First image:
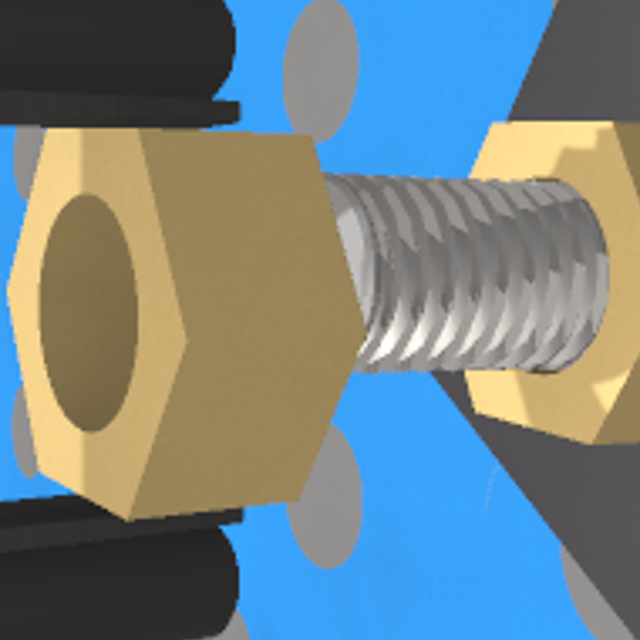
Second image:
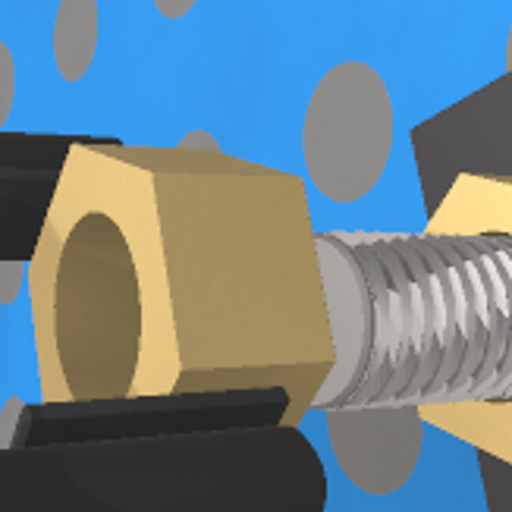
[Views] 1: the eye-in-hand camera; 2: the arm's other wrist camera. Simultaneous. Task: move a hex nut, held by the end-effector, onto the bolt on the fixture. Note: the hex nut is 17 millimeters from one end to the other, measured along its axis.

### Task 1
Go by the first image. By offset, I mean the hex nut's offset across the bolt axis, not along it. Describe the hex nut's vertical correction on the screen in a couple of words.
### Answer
Move it up
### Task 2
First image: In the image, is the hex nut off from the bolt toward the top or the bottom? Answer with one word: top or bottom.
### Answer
bottom
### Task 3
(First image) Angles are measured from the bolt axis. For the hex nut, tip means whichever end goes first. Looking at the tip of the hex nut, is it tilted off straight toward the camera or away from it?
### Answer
Away
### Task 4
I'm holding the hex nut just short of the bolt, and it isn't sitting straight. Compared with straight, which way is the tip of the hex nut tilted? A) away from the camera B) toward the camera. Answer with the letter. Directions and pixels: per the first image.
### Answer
A
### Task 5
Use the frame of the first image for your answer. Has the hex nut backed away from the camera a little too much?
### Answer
No
